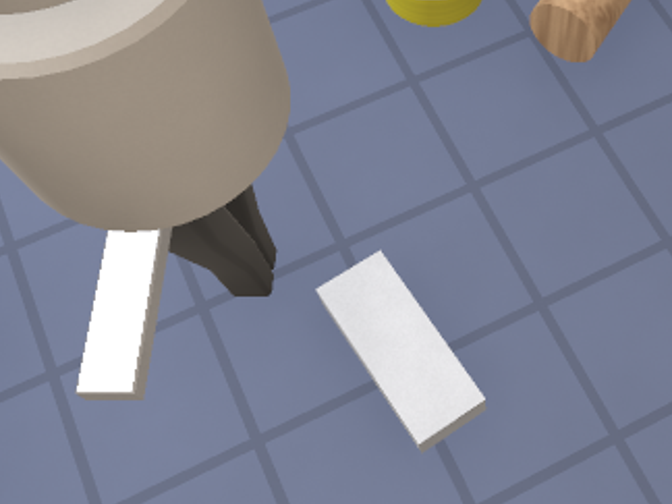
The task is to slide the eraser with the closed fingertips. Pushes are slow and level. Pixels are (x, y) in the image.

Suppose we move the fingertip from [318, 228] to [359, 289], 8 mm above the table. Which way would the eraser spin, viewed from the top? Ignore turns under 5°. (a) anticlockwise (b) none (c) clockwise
b
